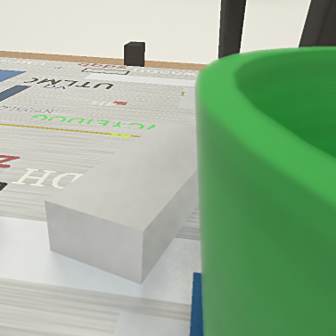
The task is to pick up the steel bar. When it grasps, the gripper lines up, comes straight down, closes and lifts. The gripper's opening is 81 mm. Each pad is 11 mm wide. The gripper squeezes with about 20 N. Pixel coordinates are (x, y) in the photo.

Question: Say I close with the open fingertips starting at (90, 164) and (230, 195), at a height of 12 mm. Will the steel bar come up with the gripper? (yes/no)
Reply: yes
